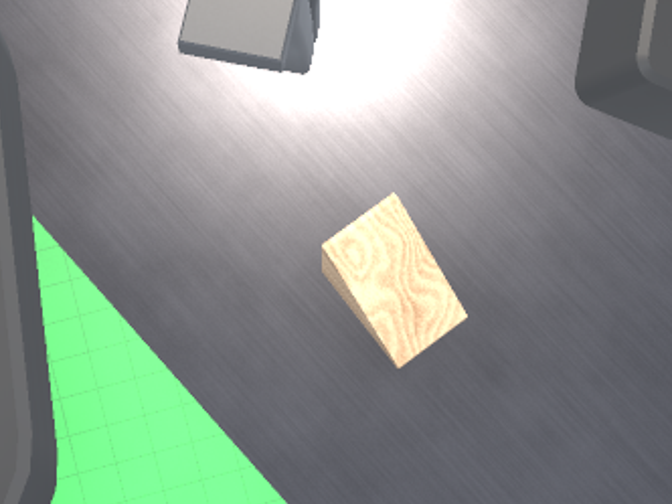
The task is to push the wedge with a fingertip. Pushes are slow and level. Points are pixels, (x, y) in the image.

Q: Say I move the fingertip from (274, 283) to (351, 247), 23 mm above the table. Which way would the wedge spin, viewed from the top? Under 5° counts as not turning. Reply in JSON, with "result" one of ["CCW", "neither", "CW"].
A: {"result": "CW"}
